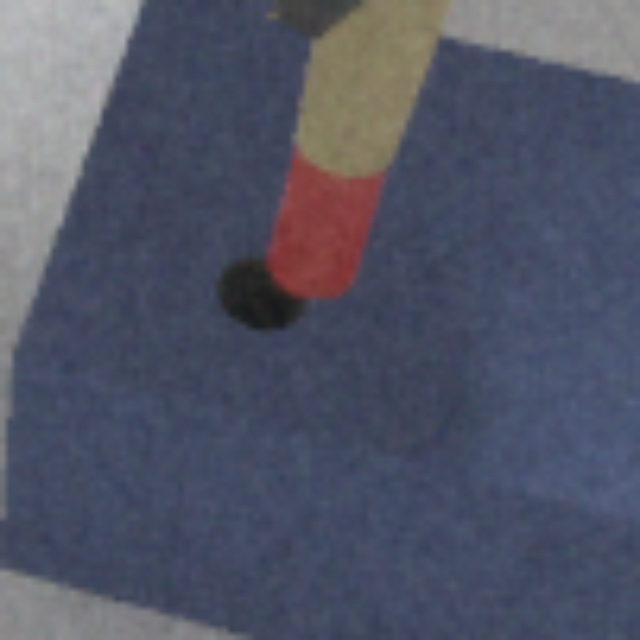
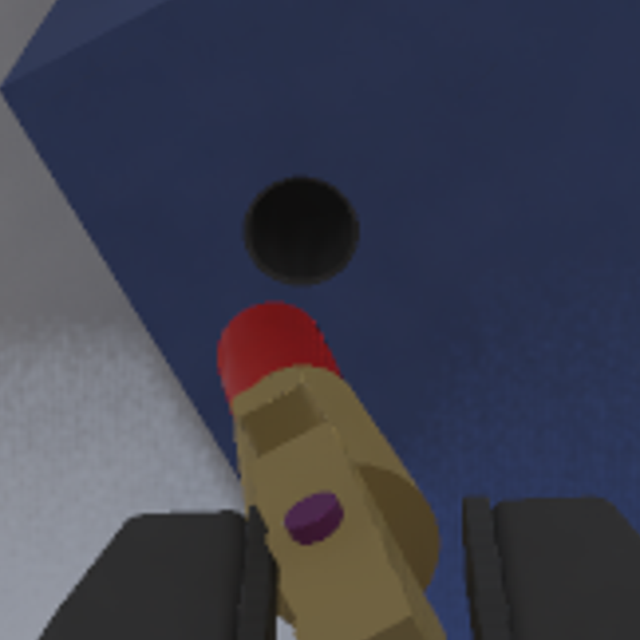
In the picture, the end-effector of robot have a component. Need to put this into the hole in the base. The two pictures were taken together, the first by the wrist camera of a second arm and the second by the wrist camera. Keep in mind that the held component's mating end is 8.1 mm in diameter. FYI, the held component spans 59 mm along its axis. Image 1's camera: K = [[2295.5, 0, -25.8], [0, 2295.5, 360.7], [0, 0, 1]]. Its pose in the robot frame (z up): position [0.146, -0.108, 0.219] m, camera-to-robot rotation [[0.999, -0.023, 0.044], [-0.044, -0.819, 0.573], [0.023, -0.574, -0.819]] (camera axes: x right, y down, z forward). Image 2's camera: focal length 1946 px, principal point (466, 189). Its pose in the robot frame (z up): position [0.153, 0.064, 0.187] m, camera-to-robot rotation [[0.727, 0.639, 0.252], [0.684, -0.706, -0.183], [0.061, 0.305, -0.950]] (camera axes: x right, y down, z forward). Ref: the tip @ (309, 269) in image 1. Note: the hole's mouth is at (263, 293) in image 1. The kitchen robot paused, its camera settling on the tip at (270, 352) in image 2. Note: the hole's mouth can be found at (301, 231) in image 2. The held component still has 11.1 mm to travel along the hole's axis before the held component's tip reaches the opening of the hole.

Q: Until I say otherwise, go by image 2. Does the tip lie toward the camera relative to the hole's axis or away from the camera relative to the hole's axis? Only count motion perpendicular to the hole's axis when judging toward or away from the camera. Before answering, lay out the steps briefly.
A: Image 2: tip at (270, 352), hole at (301, 231)
Image 1: tip at (309, 269), hole at (263, 293)
Let g be the gap along the axis, d the offset away from image 2's camera, and s the offset to the right in image 2
s ≈ -1.6 mm
In image 2 it looks 9.1 mm out along the axis: 0.33 g + 0.95 d + 0.02 s = 9.1
In image 1 it looks 3.0 mm out along the axis: 0.61 g - 0.47 d + 0.64 s = 3.0
Solving: g = 11.0 mm, d = 5.8 mm
Answer: away
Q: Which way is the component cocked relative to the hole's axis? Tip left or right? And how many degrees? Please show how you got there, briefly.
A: Tip at (270, 352)
30 mm back along its center line: (332, 514)
If it were straight, that would be at (253, 544)
The difference has a component of 76.8 px right
At about 16.68 px/mm, that's 76.8 / 16.68 = 4.6 mm
Its back end leans asin(4.6 / 30) = 9° that way, so its tip points left
Answer: 9° left
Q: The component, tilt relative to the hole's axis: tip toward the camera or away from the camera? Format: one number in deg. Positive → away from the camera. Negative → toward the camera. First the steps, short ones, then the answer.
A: If it were straight, the component would be seen about 23° from end-on
It's seen about 20° from end-on
Its back end leans 23 - 20 = 3° toward the camera, so its tip points away from the camera
Answer: 3
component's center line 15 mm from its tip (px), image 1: (344, 146)
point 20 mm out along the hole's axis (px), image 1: (290, 160)
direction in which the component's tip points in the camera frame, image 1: [-0.09, 0.69, 0.72]
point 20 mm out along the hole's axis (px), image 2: (295, 325)
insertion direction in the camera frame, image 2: [-0.06, -0.31, 0.95]
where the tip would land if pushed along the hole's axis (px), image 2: (275, 299)
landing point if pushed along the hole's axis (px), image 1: (293, 339)
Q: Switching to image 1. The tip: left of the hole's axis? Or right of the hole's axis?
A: right
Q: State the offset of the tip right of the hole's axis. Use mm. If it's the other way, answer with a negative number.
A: 3.8
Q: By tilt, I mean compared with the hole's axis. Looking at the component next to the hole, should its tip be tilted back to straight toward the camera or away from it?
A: Its tip should be tilted back away from the camera.
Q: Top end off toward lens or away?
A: away
